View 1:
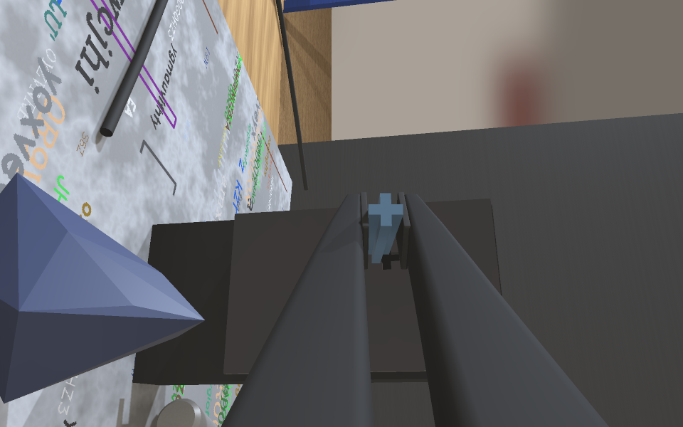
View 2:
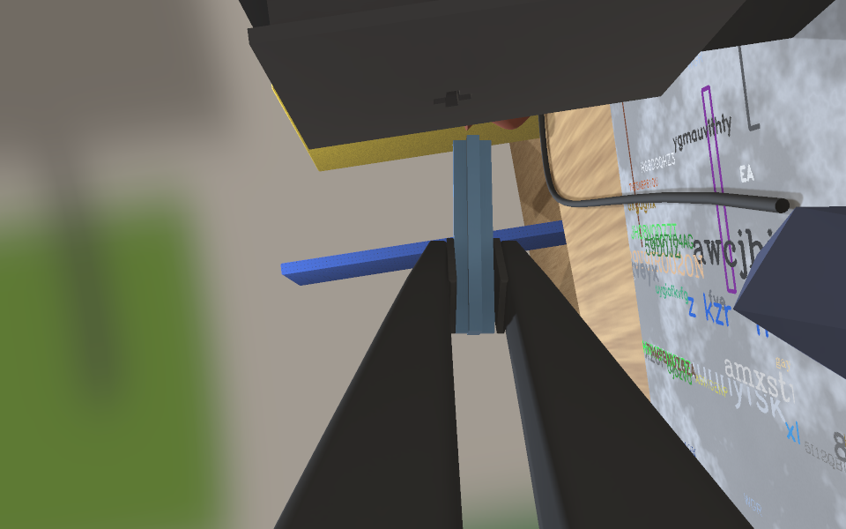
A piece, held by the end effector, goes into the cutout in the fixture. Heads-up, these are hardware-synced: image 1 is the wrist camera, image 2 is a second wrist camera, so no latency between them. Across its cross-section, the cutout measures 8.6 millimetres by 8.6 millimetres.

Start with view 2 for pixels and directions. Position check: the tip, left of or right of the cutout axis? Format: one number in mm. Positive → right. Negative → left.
2.6

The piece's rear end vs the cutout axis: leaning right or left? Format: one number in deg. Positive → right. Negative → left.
-8.4

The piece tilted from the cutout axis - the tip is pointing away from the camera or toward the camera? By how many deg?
away, 4.0°

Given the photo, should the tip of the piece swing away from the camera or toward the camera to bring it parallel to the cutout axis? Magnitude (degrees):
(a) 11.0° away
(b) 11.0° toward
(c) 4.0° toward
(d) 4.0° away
c

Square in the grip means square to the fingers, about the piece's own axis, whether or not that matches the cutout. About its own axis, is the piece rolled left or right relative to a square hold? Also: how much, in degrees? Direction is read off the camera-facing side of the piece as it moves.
0.0°

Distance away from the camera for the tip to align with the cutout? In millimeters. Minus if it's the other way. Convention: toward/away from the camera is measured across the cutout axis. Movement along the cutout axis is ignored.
0.5

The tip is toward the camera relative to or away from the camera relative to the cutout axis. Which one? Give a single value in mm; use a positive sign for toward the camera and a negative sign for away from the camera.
0.5

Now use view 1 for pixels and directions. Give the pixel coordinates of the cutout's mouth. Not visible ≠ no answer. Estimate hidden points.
[386, 256]

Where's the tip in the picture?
[375, 250]

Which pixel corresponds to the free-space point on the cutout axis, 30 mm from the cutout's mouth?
[377, 228]

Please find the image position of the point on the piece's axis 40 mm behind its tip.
[385, 211]

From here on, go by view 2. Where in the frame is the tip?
[471, 142]

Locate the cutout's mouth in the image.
[452, 99]

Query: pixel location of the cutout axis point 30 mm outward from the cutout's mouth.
[474, 229]

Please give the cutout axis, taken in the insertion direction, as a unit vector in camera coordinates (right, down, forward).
[-0.15, -0.98, 0.14]

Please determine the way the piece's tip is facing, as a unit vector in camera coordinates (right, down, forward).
[0.00, -0.98, 0.19]

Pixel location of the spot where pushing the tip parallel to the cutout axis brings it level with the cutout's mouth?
[463, 95]

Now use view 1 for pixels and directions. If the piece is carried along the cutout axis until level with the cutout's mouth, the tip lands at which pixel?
[378, 259]
